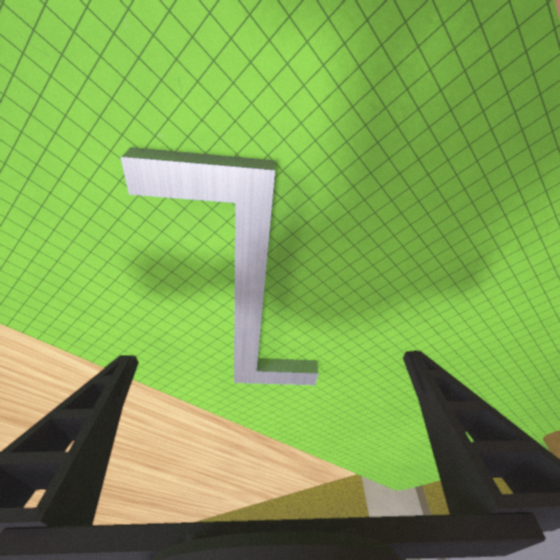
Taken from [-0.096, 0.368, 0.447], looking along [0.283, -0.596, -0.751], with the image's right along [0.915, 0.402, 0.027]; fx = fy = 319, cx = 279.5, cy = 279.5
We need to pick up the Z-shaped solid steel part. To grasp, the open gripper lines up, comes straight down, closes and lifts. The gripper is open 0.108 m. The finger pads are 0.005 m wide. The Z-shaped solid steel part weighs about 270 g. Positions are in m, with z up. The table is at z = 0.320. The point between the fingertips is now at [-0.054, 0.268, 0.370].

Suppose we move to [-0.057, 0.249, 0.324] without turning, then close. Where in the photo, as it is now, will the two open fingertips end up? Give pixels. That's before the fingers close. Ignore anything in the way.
[153, 305] and [351, 302]

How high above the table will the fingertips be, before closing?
0.004 m

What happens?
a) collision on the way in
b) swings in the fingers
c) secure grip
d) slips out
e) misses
c

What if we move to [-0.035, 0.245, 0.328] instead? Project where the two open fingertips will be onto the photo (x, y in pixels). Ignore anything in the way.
[190, 324] and [381, 322]

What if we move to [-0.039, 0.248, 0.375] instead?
[163, 400] and [406, 395]

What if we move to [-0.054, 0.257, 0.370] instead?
[134, 372] and [387, 367]

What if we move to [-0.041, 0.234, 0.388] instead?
[145, 443] and [392, 437]
